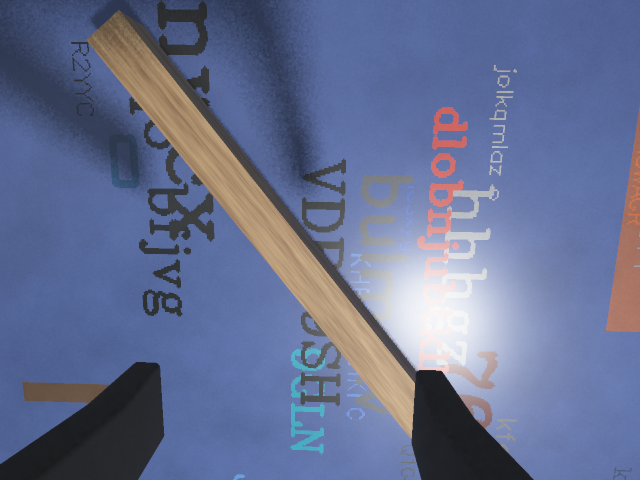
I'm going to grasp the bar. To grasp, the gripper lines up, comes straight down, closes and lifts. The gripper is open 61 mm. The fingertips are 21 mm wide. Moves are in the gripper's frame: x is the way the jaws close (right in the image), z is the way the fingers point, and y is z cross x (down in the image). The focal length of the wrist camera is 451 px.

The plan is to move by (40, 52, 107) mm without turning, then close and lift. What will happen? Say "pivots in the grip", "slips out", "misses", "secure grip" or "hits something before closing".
secure grip

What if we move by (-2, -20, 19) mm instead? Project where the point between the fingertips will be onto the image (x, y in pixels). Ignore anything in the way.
(285, 301)

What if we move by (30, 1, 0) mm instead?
(412, 414)

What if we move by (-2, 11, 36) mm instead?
(291, 375)

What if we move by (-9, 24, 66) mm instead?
(282, 366)

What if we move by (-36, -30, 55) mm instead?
(201, 237)
